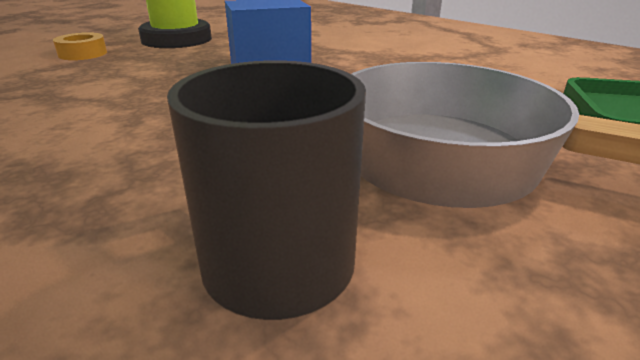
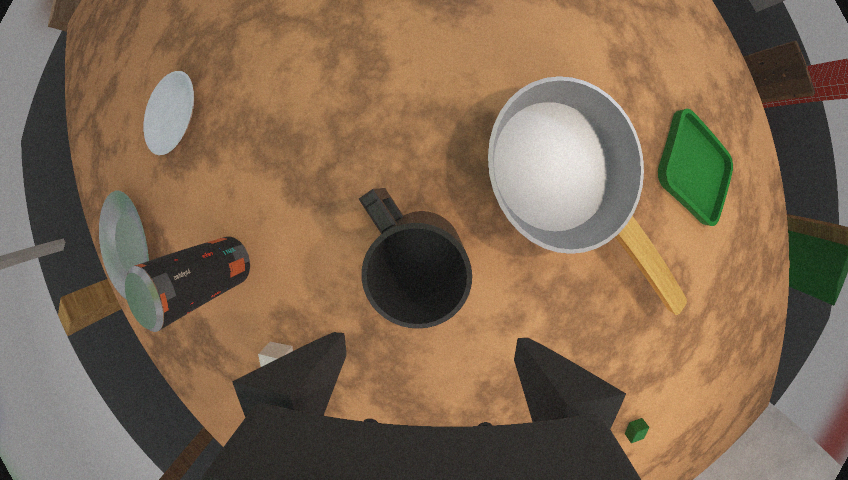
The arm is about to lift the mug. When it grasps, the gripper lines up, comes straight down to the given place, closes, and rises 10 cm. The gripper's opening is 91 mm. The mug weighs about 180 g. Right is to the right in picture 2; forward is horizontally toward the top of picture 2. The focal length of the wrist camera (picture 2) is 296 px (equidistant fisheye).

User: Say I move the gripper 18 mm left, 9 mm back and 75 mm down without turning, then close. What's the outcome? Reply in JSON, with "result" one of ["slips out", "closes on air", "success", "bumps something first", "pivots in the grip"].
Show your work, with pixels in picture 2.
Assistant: Open fingertips: (351, 304) and (468, 308)
Their height above the table: 51 mm
Way in: clear.
The fingers overlap it by 31 mm from their tips.
They meet a corner or a slope.
That's too steep for friction to hold.
Answer: {"result": "slips out"}

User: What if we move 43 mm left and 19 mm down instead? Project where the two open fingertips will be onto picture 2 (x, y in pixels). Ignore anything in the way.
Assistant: (289, 322) and (434, 333)

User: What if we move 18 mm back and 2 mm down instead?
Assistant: (349, 368) and (510, 373)

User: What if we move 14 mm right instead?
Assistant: (370, 345) and (539, 347)

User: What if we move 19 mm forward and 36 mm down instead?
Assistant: (358, 288) and (504, 292)

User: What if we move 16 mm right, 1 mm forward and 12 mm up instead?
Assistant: (369, 357) and (550, 357)

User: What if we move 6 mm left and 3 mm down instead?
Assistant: (336, 340) and (503, 346)
